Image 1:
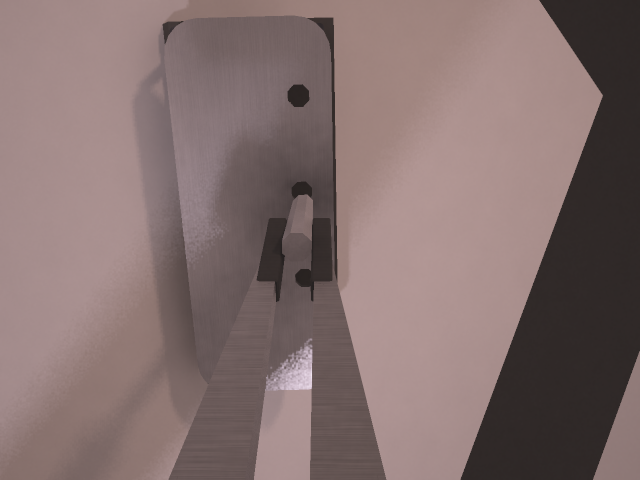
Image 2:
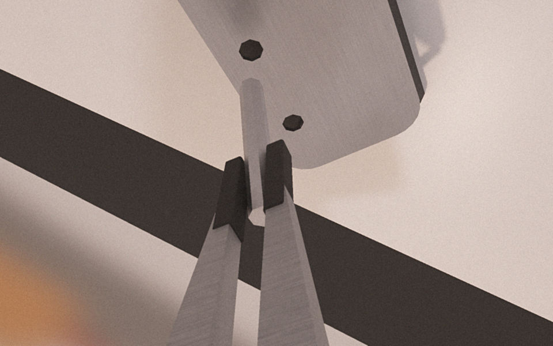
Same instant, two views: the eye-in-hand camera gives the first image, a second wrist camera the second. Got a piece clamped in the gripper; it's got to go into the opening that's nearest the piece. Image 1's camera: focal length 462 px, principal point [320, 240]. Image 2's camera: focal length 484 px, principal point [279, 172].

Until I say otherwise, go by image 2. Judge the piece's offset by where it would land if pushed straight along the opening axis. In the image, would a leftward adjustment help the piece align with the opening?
No

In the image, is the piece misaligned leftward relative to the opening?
Yes

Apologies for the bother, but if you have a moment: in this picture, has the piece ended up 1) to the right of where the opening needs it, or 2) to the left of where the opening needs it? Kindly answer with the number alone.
2
